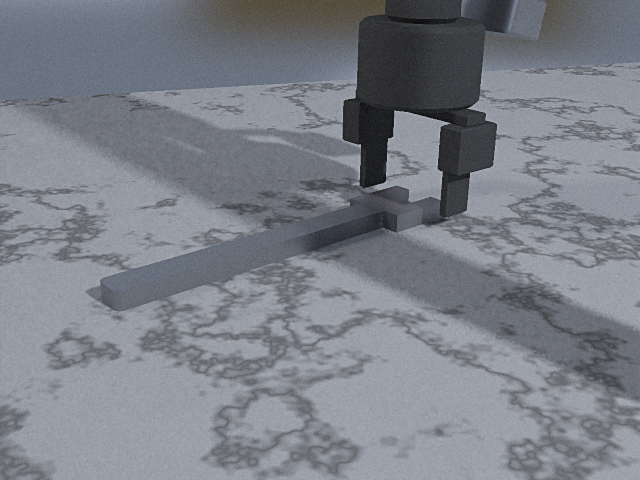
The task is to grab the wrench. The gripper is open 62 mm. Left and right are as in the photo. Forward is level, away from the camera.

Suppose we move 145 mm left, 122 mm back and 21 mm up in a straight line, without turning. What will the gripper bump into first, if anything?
Nothing
